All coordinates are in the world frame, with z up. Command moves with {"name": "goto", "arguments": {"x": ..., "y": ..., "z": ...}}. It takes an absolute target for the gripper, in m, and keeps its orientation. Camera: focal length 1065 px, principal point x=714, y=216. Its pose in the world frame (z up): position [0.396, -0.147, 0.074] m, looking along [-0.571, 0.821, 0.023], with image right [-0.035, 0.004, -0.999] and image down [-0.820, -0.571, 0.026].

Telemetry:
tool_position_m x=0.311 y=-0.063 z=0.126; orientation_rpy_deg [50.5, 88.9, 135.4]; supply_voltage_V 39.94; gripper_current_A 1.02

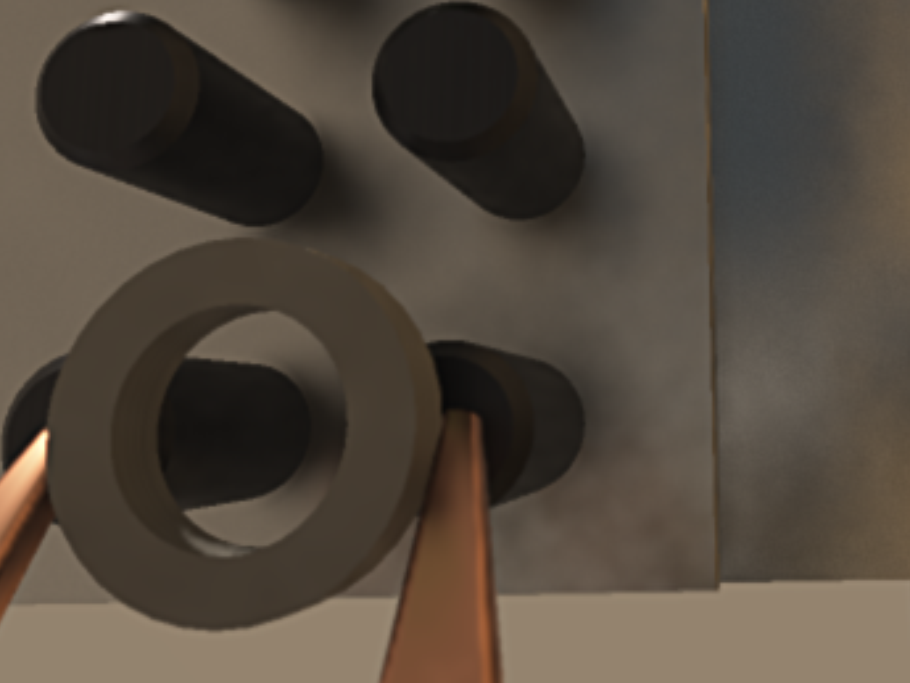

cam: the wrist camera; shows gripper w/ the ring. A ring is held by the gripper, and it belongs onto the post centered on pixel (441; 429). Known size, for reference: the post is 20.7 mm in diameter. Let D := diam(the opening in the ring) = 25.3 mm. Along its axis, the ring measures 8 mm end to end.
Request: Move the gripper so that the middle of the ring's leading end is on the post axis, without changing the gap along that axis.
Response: {"name": "goto", "arguments": {"x": 0.311, "y": -0.064, "z": 0.108}}
